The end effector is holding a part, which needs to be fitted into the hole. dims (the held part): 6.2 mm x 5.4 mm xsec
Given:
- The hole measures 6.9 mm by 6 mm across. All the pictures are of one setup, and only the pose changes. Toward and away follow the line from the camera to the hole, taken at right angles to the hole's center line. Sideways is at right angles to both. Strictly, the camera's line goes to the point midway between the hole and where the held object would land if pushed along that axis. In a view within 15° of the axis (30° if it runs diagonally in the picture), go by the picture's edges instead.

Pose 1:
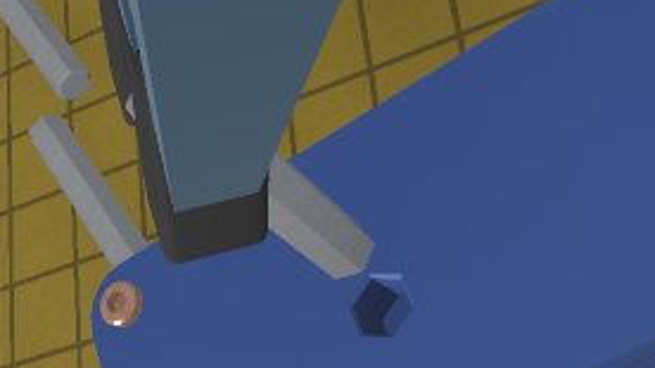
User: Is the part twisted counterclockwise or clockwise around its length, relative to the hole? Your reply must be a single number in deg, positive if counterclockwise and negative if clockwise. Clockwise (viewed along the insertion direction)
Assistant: 17
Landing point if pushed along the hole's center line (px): [370, 266]

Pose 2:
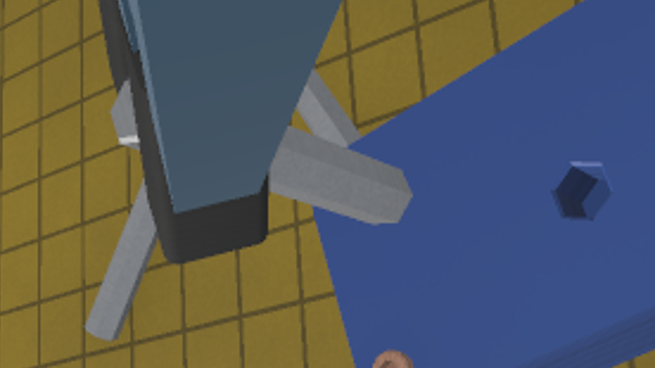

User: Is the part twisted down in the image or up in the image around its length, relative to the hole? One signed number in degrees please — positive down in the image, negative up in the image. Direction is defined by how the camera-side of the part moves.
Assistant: -6
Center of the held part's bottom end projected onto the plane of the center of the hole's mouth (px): [512, 246]

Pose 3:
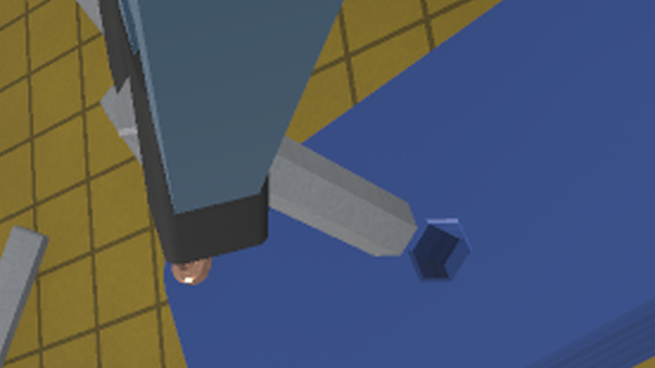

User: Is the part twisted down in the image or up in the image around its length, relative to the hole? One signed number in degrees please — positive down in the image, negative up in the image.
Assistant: 0
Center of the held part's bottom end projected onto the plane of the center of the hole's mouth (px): [437, 250]

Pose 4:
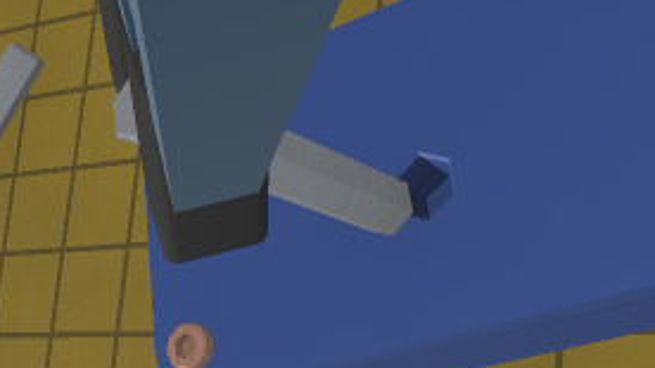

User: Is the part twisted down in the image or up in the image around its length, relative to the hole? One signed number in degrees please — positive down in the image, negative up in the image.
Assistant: -3
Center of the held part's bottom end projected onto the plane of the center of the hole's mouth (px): [400, 213]

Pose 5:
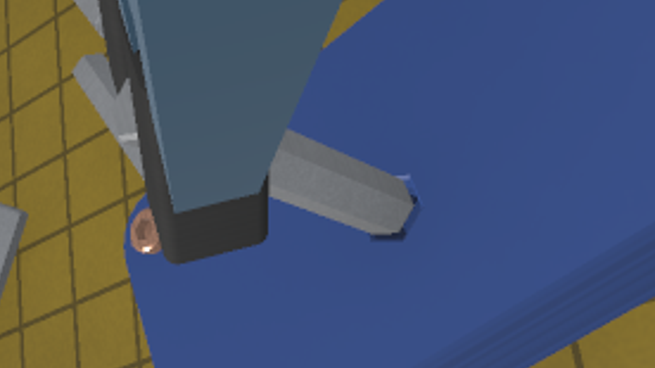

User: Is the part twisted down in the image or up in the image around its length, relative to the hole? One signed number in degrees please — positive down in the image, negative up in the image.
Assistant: 0
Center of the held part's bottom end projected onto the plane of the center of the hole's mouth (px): [390, 208]
